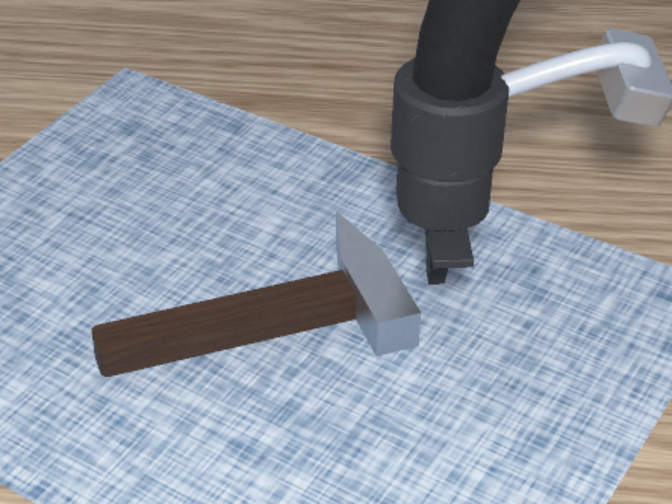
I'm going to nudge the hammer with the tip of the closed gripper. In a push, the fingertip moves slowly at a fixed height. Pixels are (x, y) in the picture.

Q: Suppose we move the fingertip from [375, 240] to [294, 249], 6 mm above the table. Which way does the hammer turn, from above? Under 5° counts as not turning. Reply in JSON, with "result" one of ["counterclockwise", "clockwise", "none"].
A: {"result": "counterclockwise"}
